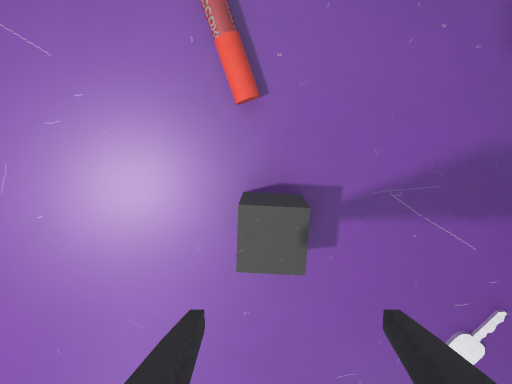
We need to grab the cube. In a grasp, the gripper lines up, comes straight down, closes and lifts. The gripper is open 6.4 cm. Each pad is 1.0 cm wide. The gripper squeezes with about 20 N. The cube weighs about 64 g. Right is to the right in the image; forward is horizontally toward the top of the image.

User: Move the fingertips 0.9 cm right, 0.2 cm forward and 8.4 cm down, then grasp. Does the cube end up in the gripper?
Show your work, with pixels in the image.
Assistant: Open fingertips: [244, 237] and [345, 236]
Their height above the table: 2.5 cm
Way in: a finger hits the cube at [242, 239].
Answer: No
